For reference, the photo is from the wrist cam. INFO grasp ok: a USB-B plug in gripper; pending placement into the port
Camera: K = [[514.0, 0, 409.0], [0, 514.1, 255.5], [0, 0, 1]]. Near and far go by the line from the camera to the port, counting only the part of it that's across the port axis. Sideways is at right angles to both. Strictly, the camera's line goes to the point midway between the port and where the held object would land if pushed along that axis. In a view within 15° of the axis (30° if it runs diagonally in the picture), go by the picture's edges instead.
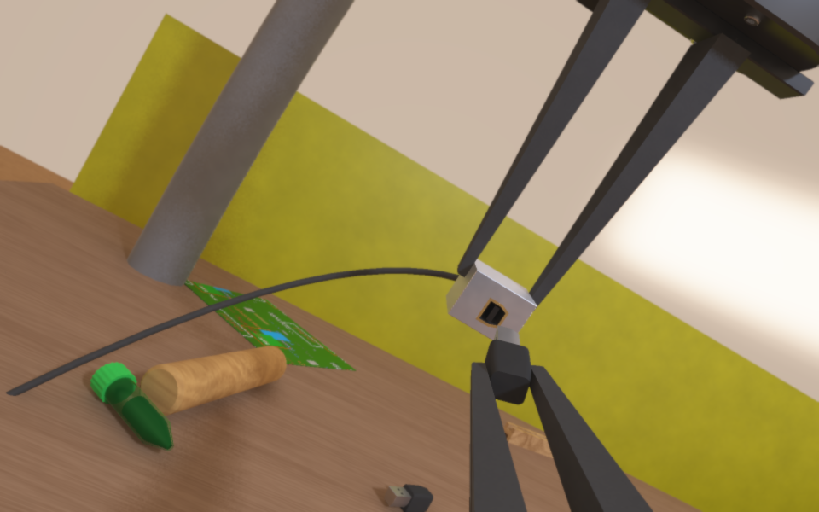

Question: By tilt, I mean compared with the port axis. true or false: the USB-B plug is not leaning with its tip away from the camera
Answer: true
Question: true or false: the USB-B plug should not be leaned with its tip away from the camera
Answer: false
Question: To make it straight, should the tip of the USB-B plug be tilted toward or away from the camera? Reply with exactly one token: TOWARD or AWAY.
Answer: AWAY
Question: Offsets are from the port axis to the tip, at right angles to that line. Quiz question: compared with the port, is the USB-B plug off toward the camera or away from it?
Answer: Toward it
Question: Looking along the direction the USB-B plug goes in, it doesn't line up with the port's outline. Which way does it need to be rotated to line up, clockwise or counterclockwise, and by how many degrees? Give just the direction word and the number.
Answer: clockwise 19
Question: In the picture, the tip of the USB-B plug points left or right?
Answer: right
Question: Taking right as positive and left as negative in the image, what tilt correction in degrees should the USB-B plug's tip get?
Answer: -8°
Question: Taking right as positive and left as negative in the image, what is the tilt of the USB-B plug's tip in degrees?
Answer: 8°
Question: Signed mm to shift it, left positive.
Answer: 1.2 mm
